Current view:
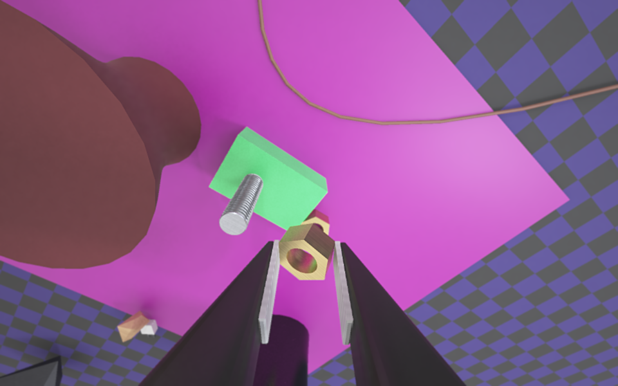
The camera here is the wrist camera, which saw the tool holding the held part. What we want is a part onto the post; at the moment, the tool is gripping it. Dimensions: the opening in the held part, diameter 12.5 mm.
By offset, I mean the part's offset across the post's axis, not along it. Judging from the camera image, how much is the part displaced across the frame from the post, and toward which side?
33 mm toward the right
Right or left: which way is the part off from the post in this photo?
It's off to the right.
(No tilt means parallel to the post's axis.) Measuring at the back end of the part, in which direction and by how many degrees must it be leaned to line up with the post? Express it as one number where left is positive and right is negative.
-19°
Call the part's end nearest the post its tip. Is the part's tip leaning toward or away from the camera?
It's leaning toward the camera.
